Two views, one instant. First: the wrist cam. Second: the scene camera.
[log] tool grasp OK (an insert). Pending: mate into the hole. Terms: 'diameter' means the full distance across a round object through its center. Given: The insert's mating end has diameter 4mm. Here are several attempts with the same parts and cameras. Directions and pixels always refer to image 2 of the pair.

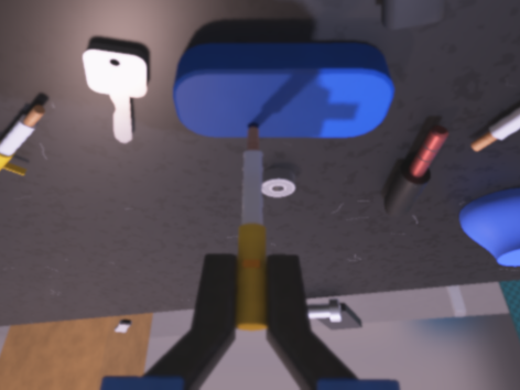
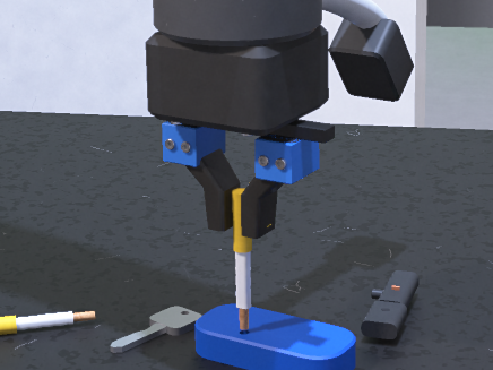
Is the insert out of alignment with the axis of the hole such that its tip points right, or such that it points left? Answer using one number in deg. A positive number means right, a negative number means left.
0.0

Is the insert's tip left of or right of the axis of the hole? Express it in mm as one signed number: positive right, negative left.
0.0

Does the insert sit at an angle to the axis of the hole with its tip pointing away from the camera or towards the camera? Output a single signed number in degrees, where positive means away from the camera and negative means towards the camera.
0.0

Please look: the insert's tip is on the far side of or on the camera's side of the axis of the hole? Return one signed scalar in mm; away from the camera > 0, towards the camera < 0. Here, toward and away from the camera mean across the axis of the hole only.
0.0
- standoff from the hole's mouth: 1.9 mm

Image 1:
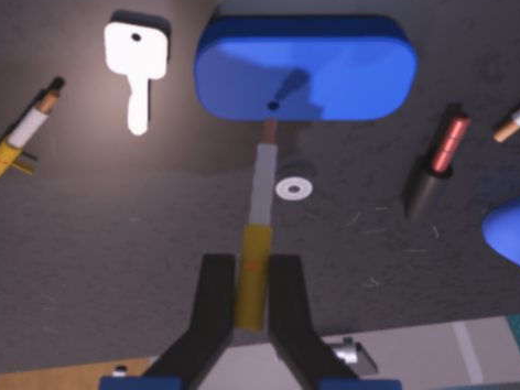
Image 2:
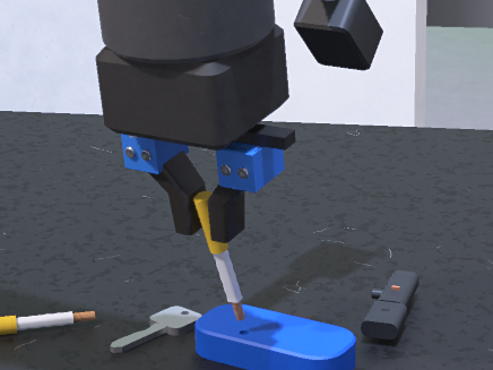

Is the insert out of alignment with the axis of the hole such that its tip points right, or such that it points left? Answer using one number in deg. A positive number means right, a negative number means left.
+13.8

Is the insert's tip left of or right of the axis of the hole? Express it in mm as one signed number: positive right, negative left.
-1.3

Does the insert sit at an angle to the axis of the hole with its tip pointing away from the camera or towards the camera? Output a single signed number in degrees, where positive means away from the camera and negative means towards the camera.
+10.4
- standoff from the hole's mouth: 6.7 mm

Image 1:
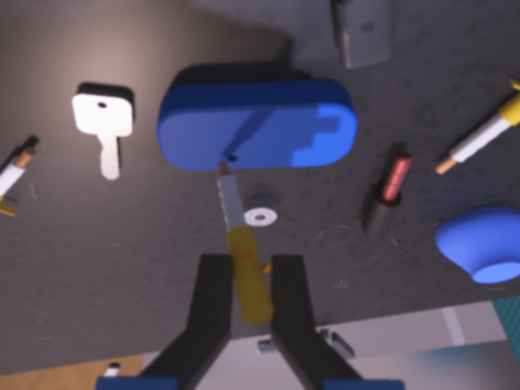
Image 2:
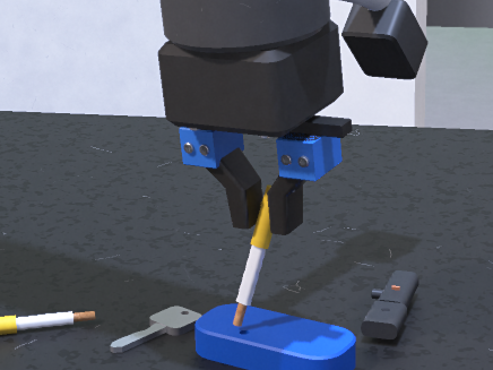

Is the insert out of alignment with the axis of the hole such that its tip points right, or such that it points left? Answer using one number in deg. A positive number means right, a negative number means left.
-16.4

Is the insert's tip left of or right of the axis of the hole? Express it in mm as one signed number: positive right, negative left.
-3.1

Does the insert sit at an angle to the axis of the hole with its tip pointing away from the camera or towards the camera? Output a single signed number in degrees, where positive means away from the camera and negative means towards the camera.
-8.5

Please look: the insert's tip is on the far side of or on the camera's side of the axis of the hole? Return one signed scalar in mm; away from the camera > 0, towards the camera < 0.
+2.1
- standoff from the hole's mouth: 2.6 mm

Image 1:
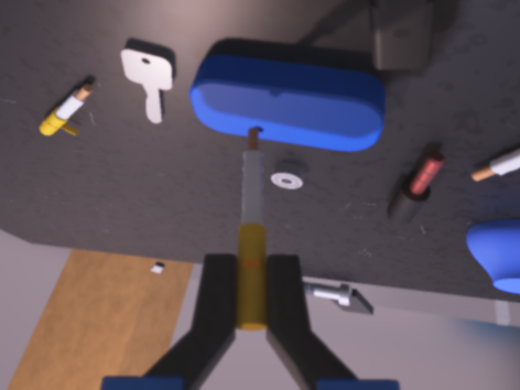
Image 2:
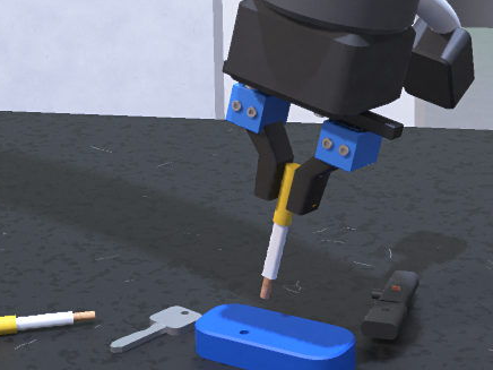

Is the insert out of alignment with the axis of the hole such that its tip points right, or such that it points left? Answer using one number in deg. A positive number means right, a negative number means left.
-12.7

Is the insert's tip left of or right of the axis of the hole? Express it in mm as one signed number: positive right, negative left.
+9.1

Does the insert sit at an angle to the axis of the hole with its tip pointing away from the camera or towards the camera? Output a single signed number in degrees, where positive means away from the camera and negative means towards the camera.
+2.2

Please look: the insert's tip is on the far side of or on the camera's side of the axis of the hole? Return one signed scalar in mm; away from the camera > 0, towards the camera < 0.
+12.9
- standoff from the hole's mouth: 10.7 mm

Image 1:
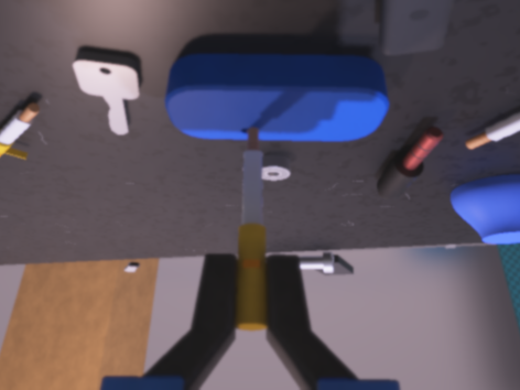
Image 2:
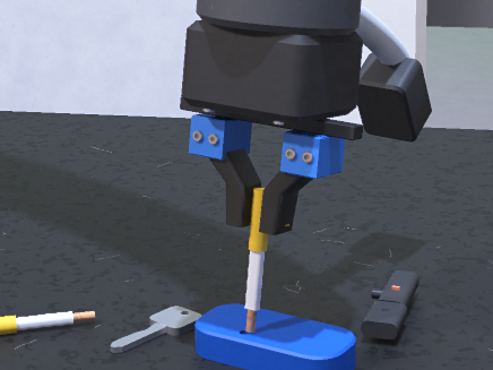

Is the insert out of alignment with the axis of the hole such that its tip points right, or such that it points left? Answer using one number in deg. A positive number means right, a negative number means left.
-5.9

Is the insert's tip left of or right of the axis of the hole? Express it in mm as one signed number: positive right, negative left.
+2.7

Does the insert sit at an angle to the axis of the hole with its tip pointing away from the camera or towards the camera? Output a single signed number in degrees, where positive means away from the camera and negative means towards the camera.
-7.6
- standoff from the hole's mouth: 0.5 mm

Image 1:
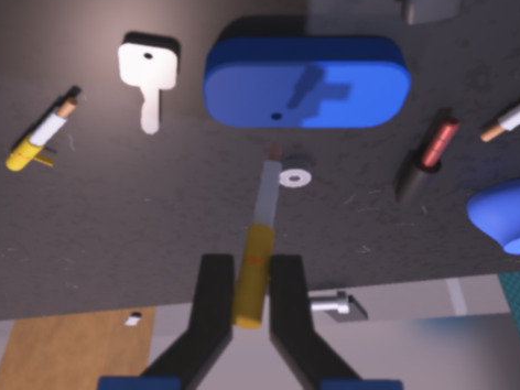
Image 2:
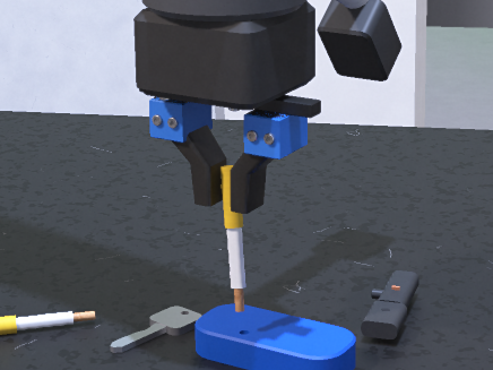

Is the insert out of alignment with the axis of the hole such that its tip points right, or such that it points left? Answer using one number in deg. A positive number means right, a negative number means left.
+3.0

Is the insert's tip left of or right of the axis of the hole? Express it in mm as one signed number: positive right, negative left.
-1.6

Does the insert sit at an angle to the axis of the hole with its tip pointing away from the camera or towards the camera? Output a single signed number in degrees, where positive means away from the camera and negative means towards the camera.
-12.4

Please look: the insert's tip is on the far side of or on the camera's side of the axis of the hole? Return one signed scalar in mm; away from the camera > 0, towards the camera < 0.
-2.4
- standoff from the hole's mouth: 11.0 mm
